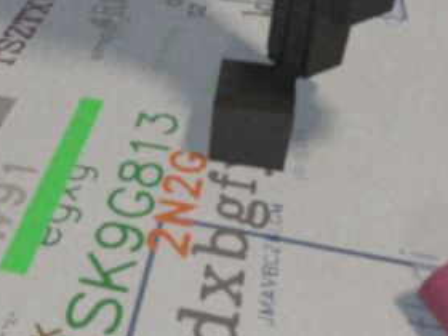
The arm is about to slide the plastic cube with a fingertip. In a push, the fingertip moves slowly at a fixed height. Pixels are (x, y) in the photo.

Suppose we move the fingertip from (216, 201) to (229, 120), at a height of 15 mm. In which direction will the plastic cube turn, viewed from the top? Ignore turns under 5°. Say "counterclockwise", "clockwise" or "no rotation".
clockwise
